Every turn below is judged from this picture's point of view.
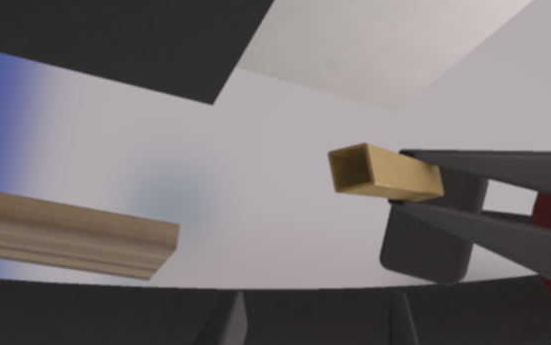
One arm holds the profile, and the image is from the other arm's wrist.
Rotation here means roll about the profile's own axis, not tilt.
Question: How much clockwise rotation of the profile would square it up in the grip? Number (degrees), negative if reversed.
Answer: 25
